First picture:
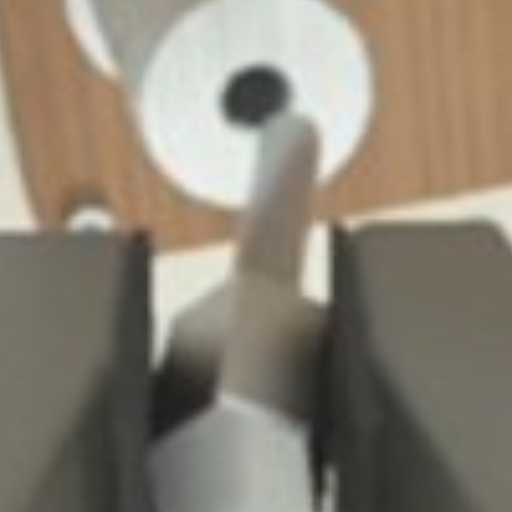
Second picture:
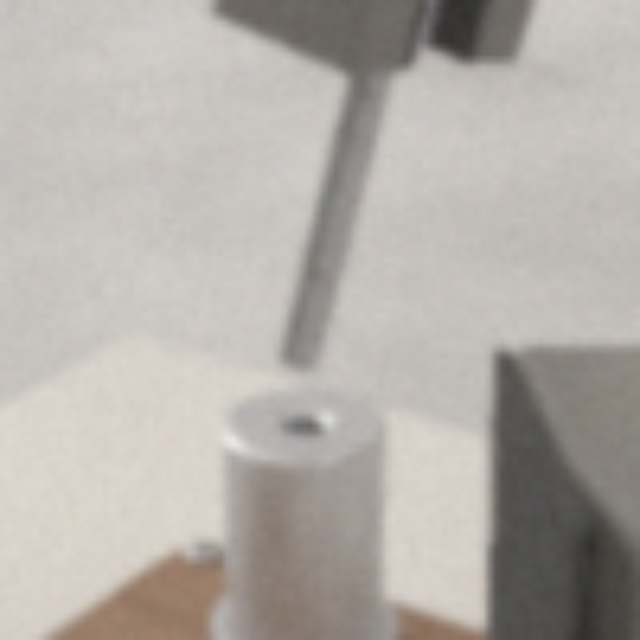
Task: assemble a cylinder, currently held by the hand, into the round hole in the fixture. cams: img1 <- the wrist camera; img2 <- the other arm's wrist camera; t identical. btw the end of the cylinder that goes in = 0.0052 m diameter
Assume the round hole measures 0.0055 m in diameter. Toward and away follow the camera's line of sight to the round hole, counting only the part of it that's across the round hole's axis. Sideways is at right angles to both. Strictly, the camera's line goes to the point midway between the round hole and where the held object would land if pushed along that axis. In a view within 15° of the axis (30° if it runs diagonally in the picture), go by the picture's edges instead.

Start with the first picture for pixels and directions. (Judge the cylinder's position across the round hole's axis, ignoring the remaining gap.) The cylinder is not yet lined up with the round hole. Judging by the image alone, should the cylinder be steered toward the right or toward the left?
Toward the left
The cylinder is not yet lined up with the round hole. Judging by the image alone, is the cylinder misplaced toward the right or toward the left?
Toward the right
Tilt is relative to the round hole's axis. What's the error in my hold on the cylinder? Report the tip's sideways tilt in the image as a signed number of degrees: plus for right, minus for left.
12.2°
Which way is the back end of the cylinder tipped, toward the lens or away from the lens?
Toward the lens
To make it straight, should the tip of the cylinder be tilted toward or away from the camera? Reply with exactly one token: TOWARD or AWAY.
TOWARD
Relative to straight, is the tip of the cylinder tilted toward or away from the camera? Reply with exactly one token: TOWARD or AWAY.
AWAY
